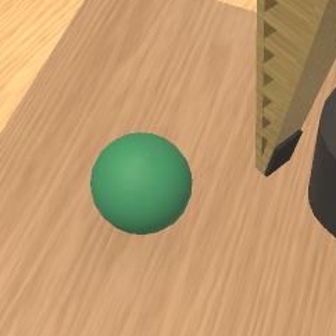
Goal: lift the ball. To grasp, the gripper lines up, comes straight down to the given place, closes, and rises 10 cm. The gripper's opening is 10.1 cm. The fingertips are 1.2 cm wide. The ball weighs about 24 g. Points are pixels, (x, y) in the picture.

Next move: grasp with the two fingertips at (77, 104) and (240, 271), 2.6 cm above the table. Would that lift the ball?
Yes.
